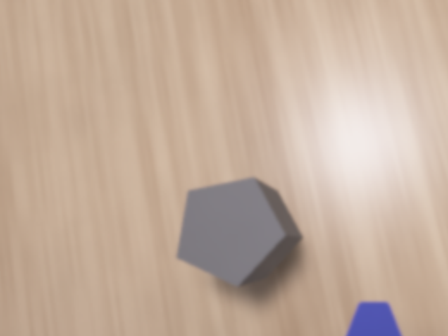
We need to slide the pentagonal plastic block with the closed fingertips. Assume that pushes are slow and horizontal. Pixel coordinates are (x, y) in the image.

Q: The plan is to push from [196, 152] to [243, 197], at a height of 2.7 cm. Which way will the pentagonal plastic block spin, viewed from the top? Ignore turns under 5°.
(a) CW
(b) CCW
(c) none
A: a
